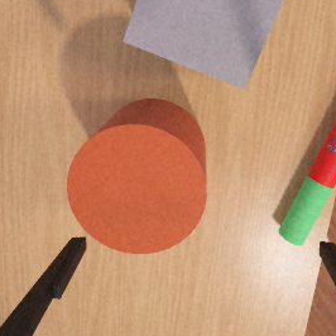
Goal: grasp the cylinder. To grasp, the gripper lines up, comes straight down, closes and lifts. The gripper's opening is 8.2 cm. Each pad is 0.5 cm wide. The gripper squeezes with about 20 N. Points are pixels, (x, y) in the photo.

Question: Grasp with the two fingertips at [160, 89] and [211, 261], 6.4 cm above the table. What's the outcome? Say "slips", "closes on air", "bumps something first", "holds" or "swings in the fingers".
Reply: closes on air
